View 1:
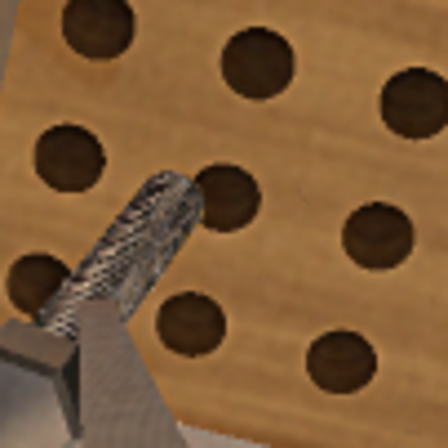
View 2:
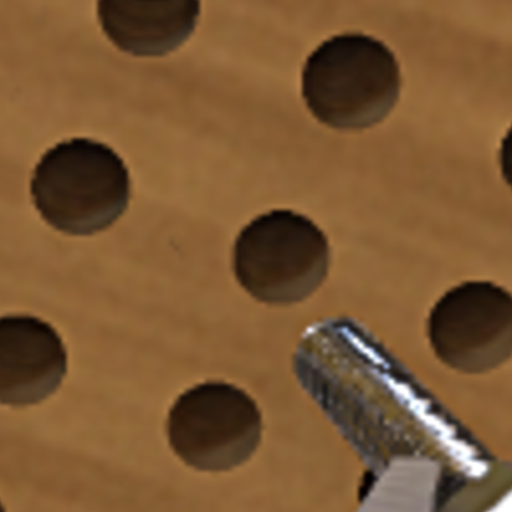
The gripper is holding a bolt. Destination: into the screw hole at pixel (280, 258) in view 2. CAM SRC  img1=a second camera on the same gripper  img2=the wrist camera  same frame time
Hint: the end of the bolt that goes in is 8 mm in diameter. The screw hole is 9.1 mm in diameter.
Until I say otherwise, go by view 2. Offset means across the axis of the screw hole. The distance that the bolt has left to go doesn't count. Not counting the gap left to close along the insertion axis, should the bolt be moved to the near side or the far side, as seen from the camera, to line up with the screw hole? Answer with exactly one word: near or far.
near
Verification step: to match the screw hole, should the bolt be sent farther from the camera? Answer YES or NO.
NO
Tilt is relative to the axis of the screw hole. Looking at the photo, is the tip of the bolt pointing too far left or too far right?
It's pointing too far left.
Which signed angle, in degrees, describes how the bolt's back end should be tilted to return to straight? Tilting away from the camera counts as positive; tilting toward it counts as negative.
-2.1°
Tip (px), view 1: (173, 200)
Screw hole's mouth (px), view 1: (223, 198)
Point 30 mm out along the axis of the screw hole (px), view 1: (202, 304)
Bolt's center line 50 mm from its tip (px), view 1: (13, 410)
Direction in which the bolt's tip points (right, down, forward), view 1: [0.38, -0.34, 0.86]
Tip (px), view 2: (335, 357)
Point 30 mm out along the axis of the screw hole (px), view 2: (298, 361)
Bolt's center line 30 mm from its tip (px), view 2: (443, 477)
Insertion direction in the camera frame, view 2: [-0.14, -0.33, 0.93]
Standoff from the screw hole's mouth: 12.9 mm
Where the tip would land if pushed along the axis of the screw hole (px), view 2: (325, 313)
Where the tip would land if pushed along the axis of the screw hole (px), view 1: (184, 159)
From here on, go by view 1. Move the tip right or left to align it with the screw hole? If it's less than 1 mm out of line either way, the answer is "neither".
Right
